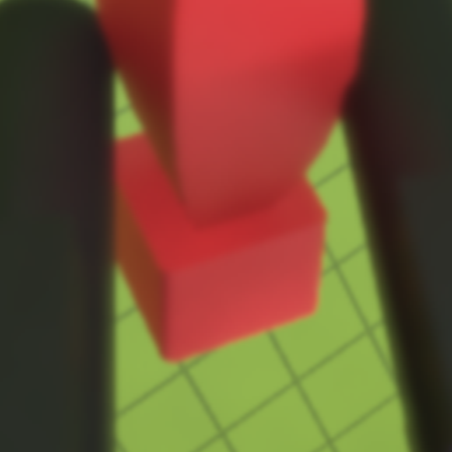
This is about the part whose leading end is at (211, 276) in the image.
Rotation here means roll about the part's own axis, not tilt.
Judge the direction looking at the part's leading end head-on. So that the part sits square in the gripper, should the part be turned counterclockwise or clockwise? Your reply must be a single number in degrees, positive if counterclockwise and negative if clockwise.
18.6
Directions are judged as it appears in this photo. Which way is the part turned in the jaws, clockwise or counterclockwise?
counterclockwise
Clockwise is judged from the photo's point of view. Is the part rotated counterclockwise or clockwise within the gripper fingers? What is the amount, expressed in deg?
counterclockwise, 18.6°
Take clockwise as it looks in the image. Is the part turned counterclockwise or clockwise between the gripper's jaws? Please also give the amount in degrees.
counterclockwise, 18.6°
